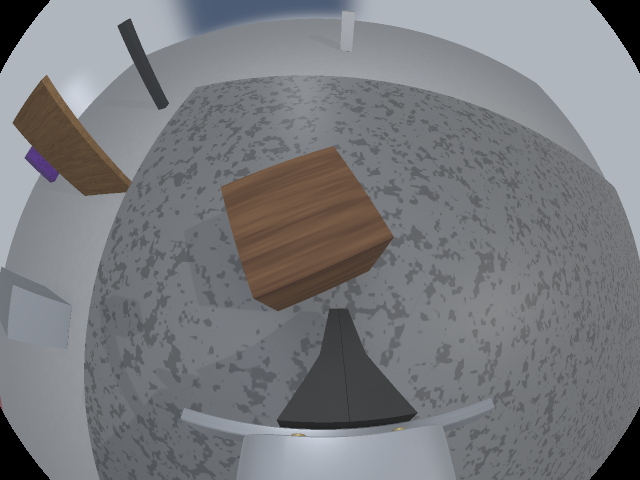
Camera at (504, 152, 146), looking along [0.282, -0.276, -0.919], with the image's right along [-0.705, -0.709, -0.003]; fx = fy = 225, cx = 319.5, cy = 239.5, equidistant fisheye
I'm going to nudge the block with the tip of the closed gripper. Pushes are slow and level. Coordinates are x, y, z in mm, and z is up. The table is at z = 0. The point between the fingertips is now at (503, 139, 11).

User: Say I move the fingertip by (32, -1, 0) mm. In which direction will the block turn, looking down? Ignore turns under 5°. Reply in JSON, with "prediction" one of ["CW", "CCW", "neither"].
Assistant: {"prediction": "CW"}

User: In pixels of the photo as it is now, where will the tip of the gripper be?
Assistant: (300, 278)
